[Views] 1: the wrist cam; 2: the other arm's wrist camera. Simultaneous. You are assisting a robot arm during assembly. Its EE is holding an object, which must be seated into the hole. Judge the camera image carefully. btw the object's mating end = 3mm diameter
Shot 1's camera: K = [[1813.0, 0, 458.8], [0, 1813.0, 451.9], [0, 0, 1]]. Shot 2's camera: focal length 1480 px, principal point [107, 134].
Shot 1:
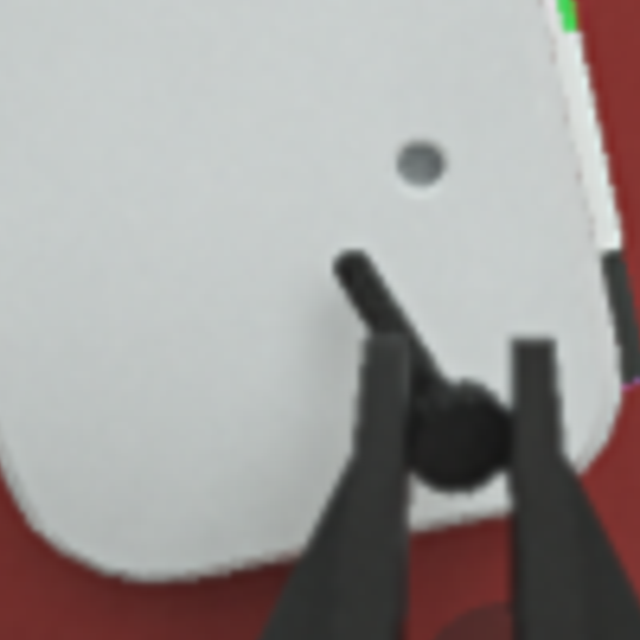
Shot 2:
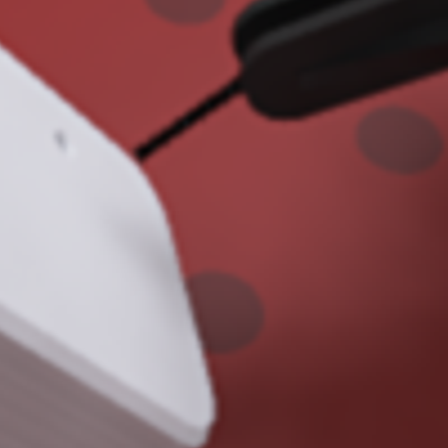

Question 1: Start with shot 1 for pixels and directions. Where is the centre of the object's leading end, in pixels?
[350, 265]
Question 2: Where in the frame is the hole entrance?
[420, 168]
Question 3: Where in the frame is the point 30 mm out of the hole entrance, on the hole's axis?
[410, 319]
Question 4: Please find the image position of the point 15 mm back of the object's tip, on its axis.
[411, 362]
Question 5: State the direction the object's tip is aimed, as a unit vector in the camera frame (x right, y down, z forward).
[-0.32, -0.52, 0.79]
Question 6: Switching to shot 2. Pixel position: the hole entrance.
[64, 144]
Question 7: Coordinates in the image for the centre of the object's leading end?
[135, 157]
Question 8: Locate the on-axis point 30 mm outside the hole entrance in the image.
[241, 45]
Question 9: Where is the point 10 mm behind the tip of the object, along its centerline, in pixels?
[192, 117]
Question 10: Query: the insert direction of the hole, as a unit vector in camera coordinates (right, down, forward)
[-0.83, 0.46, 0.32]
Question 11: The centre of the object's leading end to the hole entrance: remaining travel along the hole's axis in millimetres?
8.9 mm
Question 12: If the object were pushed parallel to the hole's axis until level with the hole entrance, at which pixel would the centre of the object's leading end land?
[84, 185]
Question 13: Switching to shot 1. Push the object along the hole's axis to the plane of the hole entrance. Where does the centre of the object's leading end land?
[357, 223]
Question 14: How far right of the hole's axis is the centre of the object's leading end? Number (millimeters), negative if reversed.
-4.4
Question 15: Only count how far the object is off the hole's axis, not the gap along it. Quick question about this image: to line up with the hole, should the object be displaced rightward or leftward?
It should be displaced rightward.
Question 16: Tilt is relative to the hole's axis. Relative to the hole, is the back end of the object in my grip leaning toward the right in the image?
Yes
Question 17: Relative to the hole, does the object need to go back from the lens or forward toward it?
Forward toward the lens, 5.1 mm.
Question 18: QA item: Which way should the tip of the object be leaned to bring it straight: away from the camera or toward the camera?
The tip should be leaned 4° away from the camera.
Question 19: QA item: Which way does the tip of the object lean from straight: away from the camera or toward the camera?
The tip leans 4° toward the camera.
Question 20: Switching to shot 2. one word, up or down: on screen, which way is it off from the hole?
down
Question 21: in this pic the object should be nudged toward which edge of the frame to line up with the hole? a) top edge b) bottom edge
a
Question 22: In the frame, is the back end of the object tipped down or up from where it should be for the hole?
up
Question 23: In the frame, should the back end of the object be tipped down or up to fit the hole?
down
